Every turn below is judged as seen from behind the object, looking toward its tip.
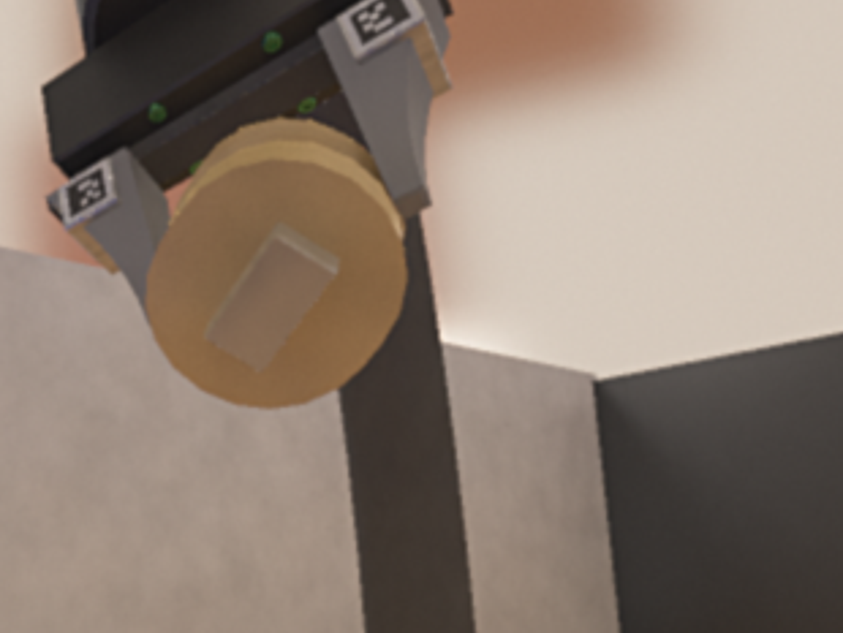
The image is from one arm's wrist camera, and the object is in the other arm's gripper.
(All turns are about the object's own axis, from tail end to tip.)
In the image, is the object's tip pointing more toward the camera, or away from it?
toward
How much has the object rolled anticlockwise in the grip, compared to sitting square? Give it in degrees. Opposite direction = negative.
-29
